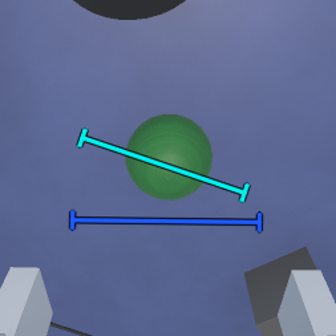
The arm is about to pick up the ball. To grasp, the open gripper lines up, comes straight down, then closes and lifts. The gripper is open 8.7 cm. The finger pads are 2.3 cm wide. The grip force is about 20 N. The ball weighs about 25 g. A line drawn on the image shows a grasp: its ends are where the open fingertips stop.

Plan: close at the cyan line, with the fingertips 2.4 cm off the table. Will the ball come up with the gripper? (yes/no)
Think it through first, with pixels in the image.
Open fingertips: [82, 137] and [244, 192]
Way in: clear.
The fingers overlap it by 1.9 cm from their tips.
Width at the pads: 4.1 cm
Once gripped, the pads press on it about 10° from head-on.
Weight: about 25 g
Center of mass: [169, 157], 0.3 cm horizontally from the middle of where it's gripped
The pads can hold that.
Answer: yes
